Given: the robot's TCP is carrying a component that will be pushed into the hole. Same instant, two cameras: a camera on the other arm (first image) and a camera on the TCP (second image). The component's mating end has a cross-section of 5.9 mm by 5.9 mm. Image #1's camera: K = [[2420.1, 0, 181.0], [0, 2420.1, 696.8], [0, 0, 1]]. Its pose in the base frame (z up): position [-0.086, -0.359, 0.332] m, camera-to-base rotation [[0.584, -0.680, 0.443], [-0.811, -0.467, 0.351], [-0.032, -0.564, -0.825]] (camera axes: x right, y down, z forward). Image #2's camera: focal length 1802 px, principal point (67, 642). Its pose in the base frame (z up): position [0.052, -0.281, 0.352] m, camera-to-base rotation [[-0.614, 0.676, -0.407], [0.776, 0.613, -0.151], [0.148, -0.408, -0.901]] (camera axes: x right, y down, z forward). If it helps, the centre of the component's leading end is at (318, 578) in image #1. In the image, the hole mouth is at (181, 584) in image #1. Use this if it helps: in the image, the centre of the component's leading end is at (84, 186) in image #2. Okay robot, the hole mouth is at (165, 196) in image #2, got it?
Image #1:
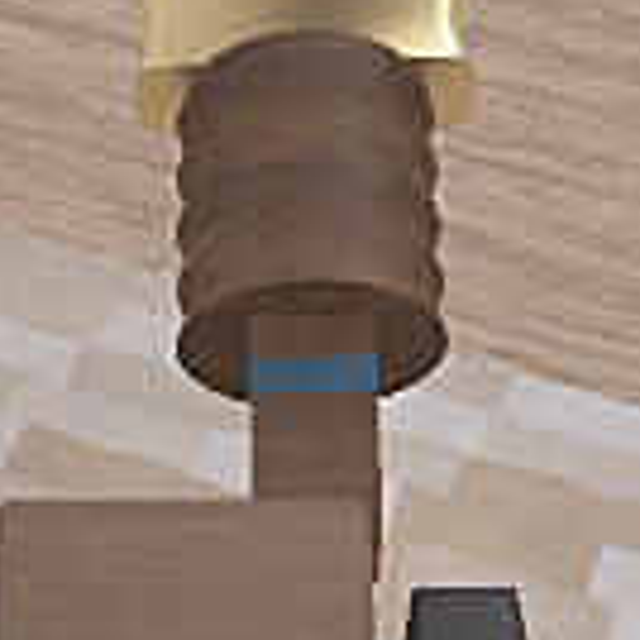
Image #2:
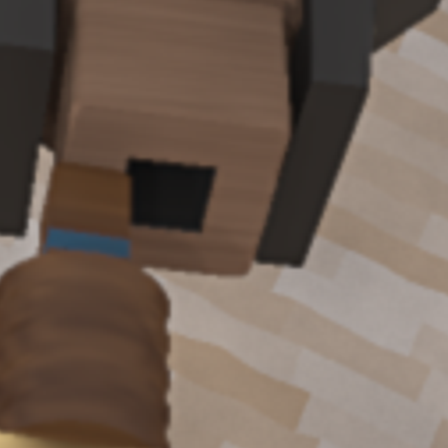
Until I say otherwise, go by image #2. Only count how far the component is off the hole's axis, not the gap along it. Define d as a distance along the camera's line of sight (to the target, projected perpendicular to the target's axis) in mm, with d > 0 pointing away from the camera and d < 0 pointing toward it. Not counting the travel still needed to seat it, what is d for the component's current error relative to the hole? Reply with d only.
-1.1

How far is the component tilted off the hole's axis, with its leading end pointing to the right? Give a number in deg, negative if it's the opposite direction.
0

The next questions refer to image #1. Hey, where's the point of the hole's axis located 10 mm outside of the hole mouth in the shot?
(181, 401)

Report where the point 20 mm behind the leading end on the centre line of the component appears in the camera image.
(308, 225)

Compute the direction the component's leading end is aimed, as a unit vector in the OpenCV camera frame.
[0.00, 0.90, -0.43]

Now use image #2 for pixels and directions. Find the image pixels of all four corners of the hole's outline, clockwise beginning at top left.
(128, 157), (216, 167), (200, 233), (115, 223)

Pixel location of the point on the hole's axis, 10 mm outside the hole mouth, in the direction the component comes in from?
(165, 289)

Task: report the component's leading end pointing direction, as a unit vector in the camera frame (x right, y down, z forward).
[0.03, -0.83, 0.55]

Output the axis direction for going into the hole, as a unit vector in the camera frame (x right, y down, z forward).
[0.03, -0.83, 0.55]

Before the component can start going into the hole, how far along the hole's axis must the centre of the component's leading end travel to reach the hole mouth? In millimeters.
0.2 mm

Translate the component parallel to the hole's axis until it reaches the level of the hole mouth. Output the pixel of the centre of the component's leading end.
(84, 184)

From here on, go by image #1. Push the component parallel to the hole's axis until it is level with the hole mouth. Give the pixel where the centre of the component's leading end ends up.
(318, 581)
